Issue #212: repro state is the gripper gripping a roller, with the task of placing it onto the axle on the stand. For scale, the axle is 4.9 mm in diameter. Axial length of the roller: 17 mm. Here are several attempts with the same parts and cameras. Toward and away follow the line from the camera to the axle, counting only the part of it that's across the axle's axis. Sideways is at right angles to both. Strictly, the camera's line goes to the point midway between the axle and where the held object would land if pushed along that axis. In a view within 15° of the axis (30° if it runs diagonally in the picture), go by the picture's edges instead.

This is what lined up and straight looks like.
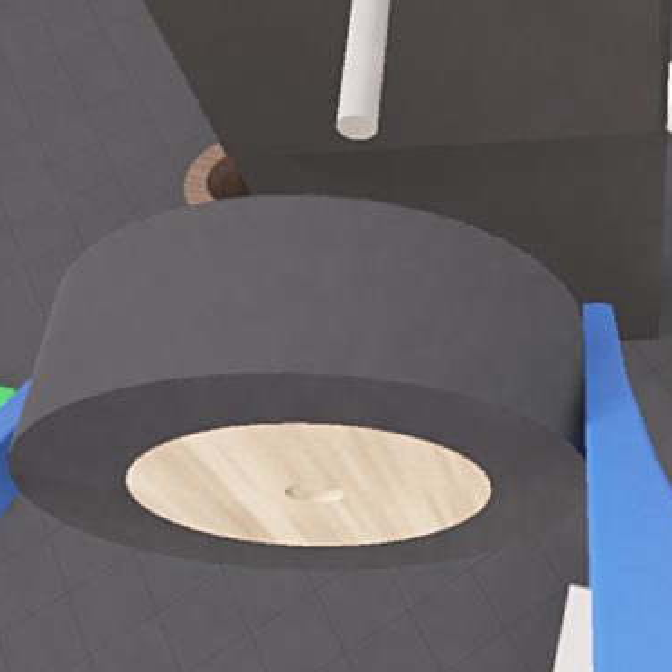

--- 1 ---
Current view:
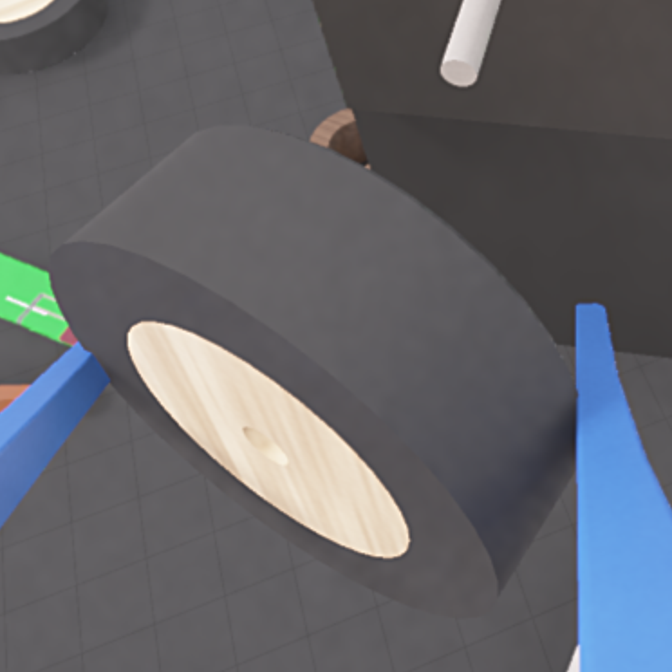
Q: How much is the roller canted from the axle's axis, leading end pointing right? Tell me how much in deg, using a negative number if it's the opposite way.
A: 20.8

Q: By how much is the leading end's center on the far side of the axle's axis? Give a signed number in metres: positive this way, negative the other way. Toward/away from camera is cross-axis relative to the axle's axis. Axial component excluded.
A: -0.0012

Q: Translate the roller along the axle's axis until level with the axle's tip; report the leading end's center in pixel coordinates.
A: x=457, y=66

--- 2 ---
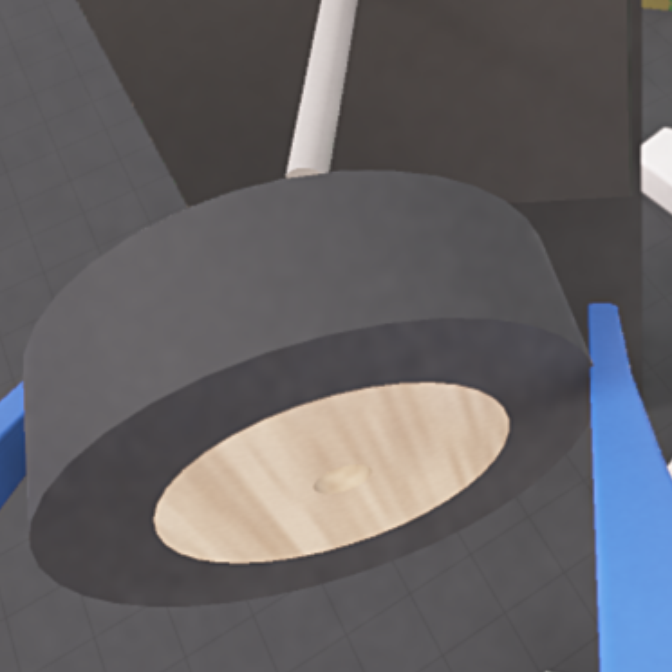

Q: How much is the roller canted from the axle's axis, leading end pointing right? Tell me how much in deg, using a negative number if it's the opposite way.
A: -18.5

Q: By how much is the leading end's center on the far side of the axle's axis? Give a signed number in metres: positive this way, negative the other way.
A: -0.0015

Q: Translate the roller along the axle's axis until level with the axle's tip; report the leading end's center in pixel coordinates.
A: x=333, y=176

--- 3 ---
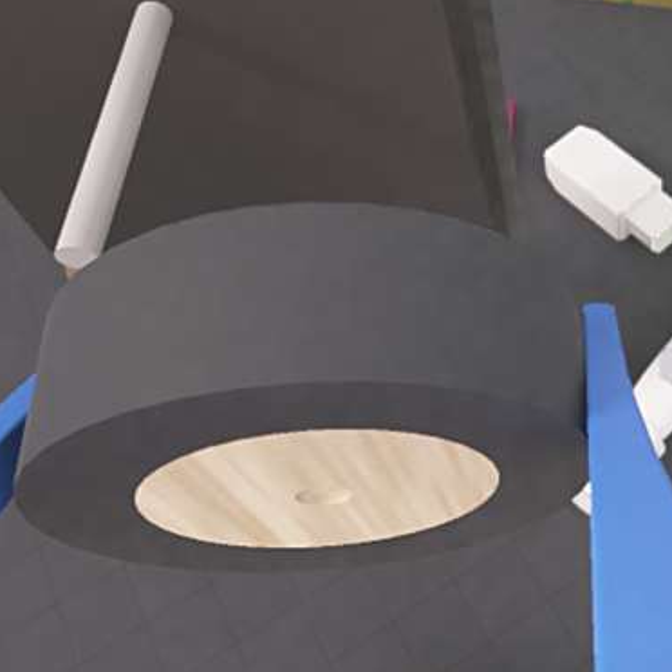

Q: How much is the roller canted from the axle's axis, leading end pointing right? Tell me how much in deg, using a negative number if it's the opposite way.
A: -5.7

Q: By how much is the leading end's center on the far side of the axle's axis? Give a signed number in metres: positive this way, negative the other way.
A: -0.0179

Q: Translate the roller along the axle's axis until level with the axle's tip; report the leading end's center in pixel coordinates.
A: x=342, y=220

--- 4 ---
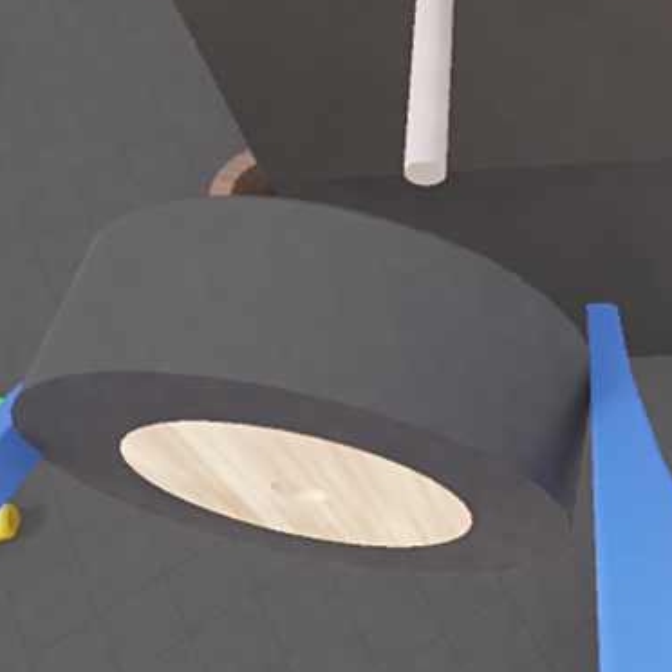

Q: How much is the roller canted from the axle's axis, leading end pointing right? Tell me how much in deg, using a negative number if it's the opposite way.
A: 10.3

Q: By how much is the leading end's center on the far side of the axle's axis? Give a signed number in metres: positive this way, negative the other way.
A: 0.0017

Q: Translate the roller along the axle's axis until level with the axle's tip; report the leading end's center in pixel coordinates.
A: x=363, y=176

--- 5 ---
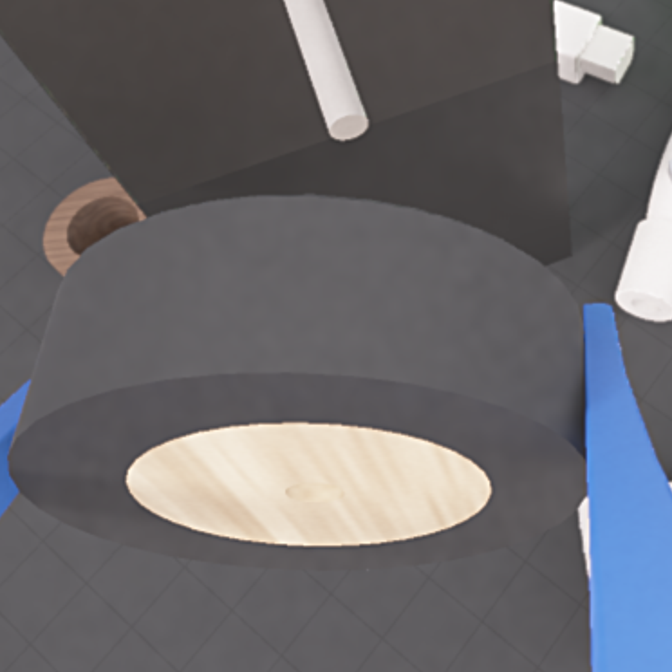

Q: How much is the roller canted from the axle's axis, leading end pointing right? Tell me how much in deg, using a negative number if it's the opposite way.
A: 20.3

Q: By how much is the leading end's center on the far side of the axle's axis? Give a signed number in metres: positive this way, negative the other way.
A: -0.0029

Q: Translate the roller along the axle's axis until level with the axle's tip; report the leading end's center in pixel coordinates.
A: x=272, y=135
